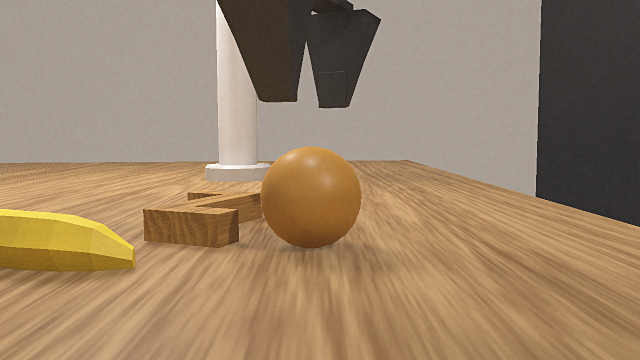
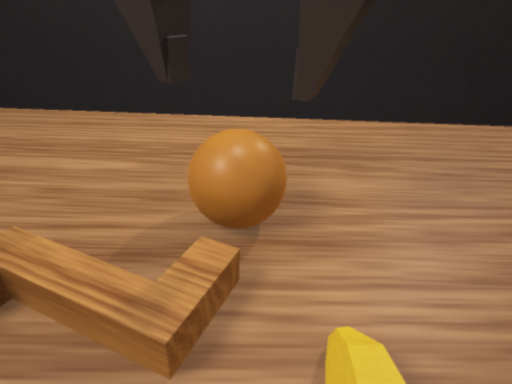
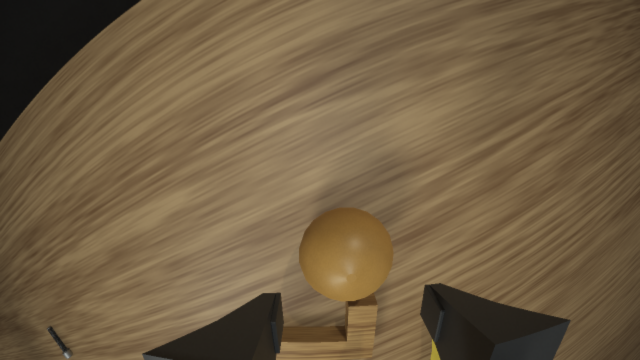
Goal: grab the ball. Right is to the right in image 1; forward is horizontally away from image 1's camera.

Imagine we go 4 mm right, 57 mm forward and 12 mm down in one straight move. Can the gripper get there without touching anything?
Yes.
